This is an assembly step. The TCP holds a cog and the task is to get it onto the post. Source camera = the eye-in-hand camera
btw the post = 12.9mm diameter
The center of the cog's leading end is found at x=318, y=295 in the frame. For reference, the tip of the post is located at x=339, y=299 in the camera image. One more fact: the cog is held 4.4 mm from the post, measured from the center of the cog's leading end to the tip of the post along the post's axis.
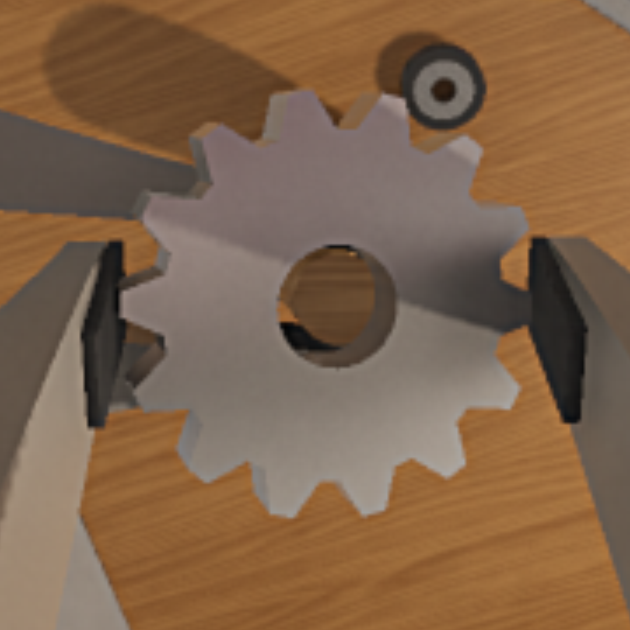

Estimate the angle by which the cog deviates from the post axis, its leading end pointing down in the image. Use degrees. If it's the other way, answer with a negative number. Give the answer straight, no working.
-1

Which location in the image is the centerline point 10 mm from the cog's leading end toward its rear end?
x=337, y=306

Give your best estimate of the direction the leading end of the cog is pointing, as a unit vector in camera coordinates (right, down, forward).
[-0.24, -0.08, 0.97]

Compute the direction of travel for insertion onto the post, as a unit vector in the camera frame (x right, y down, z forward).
[-0.11, -0.06, 0.99]

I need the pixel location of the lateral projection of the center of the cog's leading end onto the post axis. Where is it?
x=344, y=303

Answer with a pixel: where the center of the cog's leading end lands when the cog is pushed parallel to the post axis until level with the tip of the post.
x=314, y=292
